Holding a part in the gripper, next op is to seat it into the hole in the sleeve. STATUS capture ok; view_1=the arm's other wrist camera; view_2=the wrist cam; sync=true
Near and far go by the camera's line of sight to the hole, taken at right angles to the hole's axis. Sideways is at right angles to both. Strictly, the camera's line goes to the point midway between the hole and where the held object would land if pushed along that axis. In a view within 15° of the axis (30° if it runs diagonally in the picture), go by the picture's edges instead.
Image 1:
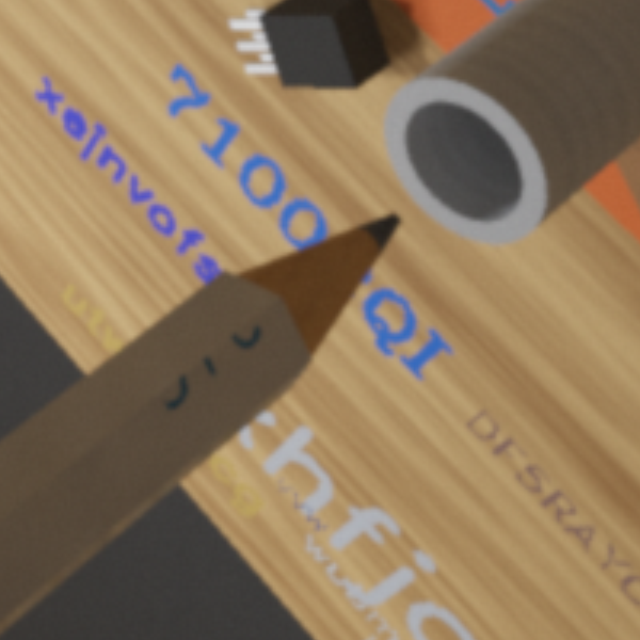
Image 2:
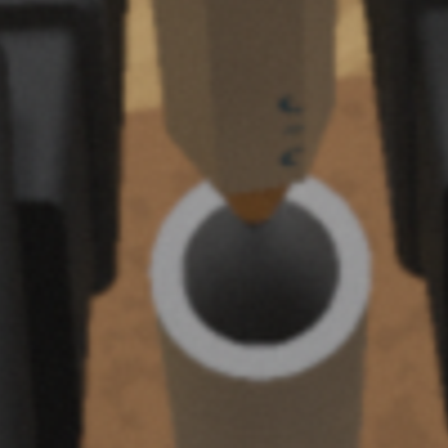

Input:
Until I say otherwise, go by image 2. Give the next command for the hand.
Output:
It's lined up and straight, so guide it straight in.
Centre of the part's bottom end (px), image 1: x=396, y=218
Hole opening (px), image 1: x=462, y=161
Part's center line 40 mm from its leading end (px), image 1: x=51, y=494
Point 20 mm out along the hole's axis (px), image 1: x=312, y=282
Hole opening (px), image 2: x=260, y=270
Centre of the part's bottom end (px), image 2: x=255, y=223
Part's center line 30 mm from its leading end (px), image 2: x=246, y=36
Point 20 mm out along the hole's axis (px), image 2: x=255, y=161
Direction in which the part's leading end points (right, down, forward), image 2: [-0.01, 0.55, 0.84]
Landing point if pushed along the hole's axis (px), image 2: x=257, y=271
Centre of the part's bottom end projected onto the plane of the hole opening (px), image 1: x=464, y=164
